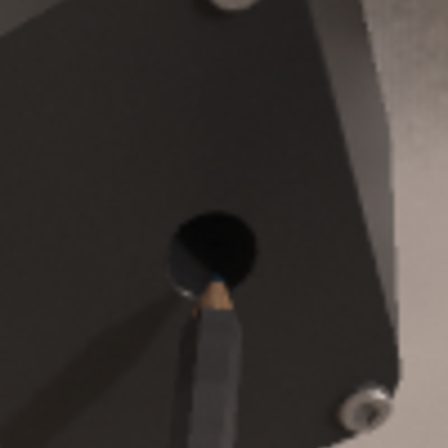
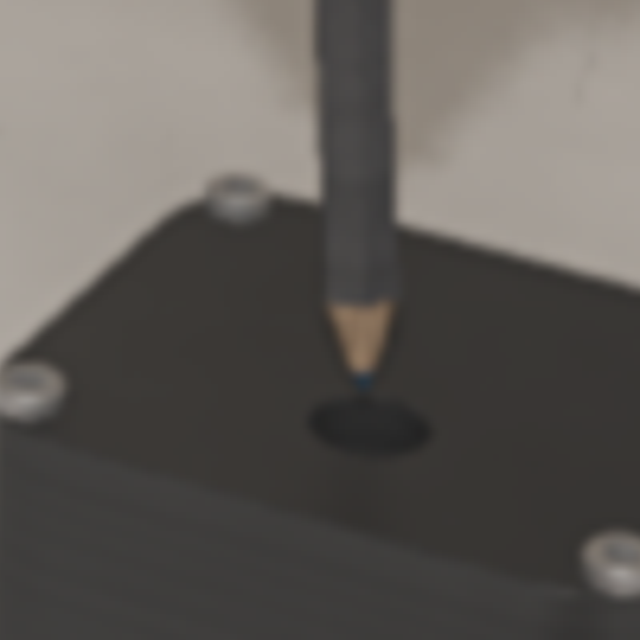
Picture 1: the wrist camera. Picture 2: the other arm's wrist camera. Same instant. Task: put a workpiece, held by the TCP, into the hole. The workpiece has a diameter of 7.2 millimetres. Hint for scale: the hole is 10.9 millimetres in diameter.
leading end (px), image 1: (216, 276)
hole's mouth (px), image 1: (210, 257)
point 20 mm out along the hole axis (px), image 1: (198, 352)
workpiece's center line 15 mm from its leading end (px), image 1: (208, 366)
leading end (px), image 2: (363, 389)
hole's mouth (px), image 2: (370, 424)
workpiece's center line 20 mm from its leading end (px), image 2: (357, 174)
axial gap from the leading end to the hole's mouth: 4 mm
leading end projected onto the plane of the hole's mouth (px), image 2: (359, 425)
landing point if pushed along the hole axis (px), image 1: (218, 260)

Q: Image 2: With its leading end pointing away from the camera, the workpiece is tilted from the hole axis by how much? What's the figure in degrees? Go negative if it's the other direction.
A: -5.6

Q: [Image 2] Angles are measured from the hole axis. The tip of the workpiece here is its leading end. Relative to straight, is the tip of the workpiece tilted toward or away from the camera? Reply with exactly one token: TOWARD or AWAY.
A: TOWARD

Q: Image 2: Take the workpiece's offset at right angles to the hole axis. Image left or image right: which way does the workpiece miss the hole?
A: Image left

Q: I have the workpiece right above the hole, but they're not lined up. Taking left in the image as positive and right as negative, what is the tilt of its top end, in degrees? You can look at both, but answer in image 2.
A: 7.2°

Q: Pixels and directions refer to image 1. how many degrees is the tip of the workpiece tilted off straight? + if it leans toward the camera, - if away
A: +9.1°

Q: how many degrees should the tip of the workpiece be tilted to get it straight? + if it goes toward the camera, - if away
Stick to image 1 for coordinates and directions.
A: -9.1°
